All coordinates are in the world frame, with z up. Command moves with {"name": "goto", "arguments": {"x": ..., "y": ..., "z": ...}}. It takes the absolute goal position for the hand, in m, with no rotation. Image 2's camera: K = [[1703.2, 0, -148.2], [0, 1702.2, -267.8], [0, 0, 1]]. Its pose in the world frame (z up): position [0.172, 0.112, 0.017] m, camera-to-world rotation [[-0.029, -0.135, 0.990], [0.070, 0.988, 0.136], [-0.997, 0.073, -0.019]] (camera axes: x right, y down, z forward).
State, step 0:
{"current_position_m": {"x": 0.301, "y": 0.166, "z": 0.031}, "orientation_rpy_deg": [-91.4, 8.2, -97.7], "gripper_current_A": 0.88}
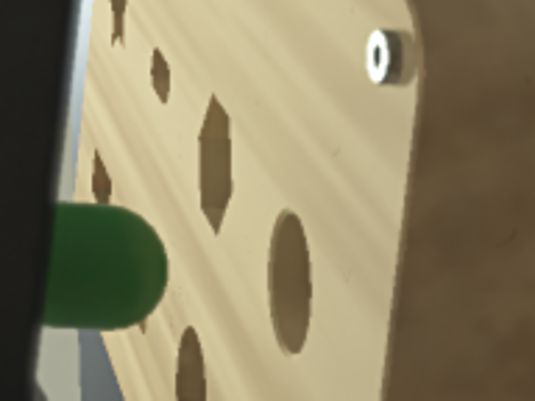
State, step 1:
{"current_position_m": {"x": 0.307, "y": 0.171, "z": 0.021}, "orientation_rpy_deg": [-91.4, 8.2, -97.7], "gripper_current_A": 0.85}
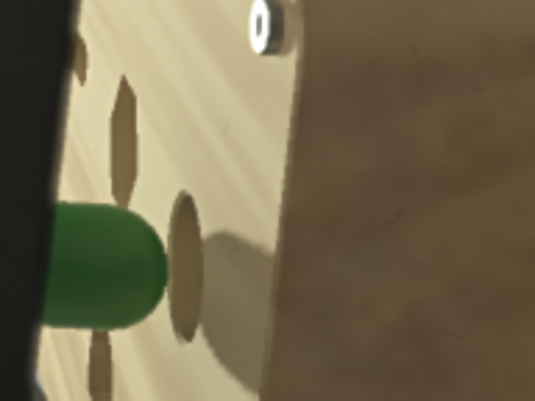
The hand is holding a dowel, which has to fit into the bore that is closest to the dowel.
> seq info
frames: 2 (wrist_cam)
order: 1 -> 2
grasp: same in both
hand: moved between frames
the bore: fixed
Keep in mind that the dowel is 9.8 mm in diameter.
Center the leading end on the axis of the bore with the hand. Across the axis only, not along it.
{"name": "goto", "arguments": {"x": 0.307, "y": 0.171, "z": 0.021}}

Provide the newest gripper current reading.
0.85 A
